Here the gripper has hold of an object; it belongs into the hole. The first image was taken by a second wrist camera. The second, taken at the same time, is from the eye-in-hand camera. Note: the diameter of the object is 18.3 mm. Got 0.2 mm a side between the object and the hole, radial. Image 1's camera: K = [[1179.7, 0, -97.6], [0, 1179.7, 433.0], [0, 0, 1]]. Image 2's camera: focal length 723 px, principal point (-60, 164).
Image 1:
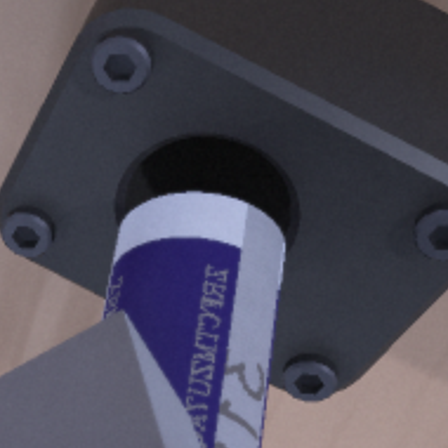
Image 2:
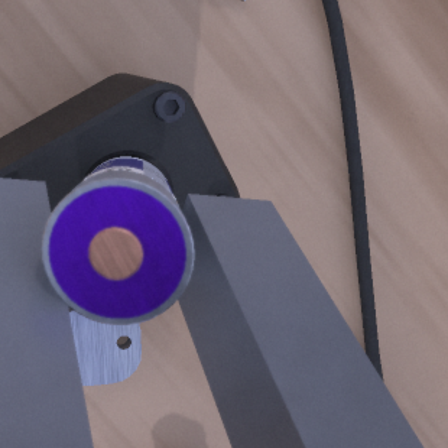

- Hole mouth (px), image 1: (204, 214)
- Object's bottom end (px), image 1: (200, 242)
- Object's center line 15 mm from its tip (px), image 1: (182, 355)
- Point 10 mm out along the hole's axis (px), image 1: (189, 265)
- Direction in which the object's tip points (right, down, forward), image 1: [0.24, -0.87, 0.43]
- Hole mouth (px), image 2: (125, 197)
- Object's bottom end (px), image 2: (126, 200)
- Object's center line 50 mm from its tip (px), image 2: (119, 234)
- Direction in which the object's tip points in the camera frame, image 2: [0.27, -0.05, 0.96]
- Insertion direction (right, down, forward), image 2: [-0.02, -0.18, 0.98]
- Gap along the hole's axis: 4.0 mm
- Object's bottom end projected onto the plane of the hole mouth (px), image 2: (121, 196)
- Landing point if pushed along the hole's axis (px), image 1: (206, 222)
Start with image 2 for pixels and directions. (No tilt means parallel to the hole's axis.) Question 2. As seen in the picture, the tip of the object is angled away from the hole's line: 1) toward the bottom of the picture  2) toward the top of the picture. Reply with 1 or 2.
1
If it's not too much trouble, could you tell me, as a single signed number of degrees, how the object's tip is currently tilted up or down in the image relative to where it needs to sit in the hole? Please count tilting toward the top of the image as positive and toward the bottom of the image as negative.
-7°
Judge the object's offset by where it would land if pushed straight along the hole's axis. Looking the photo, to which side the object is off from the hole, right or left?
Left
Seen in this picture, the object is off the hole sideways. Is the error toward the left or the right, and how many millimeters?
Toward the left, 1.0 mm
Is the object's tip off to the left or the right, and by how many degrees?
The right, 16°
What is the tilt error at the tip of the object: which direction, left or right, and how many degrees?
Right, 16°
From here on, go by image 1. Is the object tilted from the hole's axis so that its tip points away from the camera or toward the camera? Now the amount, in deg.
Toward, 17 degrees
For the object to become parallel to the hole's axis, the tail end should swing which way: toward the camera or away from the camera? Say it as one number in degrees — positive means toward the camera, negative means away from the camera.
17
